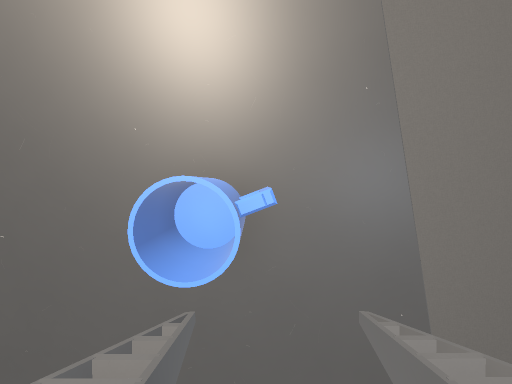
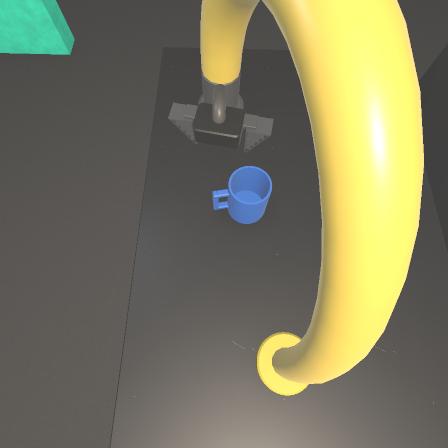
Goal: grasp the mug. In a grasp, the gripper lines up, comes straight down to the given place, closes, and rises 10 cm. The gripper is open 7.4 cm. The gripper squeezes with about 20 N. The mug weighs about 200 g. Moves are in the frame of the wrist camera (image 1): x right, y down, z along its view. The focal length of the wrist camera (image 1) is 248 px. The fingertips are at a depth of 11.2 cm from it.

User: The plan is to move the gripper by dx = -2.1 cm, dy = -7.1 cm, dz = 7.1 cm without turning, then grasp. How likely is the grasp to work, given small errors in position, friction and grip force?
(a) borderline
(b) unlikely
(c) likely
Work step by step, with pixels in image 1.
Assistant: Open fingertips: [190, 172] and [290, 172]
Their height above the table: 6.5 cm
Way in: a finger hits the mug at [180, 176].
Answer: b
